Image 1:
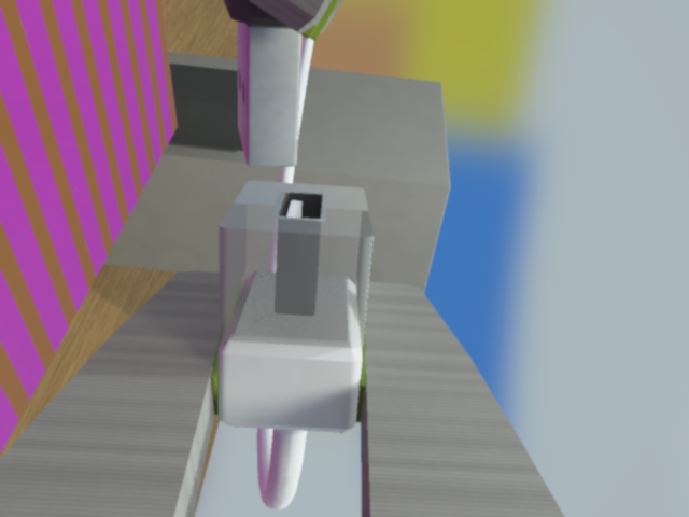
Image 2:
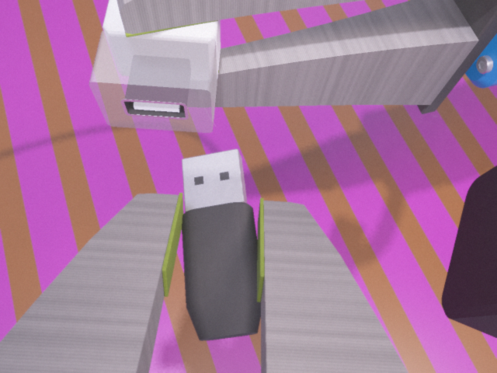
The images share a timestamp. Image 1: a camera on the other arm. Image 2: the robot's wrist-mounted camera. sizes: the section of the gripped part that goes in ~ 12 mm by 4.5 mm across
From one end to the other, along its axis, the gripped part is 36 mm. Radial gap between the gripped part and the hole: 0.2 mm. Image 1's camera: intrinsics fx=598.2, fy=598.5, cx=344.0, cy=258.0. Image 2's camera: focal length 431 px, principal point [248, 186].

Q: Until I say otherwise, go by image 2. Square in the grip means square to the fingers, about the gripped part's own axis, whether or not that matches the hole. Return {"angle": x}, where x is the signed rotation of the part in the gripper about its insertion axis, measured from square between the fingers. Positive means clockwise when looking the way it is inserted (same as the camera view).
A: {"angle": -13}
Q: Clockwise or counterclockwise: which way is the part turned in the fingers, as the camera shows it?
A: counterclockwise
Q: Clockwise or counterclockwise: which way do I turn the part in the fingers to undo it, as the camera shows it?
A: clockwise
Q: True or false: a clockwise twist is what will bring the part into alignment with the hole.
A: True
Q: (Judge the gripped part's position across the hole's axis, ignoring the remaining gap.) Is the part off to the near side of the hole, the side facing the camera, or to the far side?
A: far
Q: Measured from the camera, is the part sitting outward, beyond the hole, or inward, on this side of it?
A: Outward
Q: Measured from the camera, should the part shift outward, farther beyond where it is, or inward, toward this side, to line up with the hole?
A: Inward
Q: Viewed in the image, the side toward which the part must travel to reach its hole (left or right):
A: Left
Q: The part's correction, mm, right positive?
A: -13.0 mm
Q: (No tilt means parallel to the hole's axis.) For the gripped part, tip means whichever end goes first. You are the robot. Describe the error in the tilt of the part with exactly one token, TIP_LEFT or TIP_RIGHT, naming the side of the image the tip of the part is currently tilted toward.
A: TIP_LEFT
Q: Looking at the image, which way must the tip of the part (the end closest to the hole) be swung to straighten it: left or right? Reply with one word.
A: right
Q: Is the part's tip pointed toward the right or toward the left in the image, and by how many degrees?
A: Toward the left, 9°
